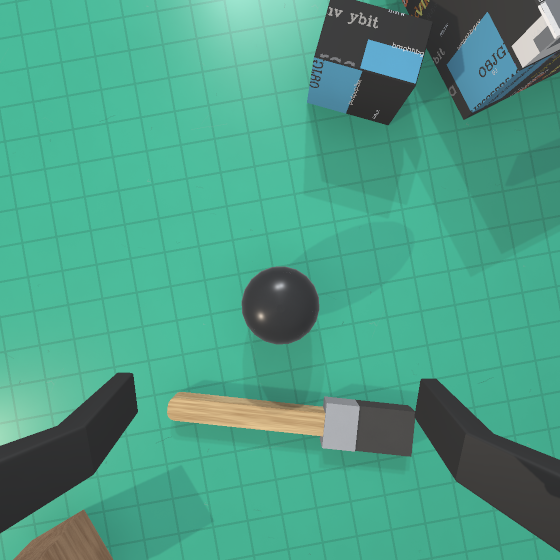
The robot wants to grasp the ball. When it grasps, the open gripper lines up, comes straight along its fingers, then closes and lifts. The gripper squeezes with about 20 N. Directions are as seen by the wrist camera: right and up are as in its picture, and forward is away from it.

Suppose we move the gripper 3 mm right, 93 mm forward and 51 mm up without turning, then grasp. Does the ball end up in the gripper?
No.

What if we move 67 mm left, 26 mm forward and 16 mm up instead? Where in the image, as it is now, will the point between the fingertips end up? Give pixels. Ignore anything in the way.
[132, 338]

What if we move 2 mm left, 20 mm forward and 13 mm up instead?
[271, 348]
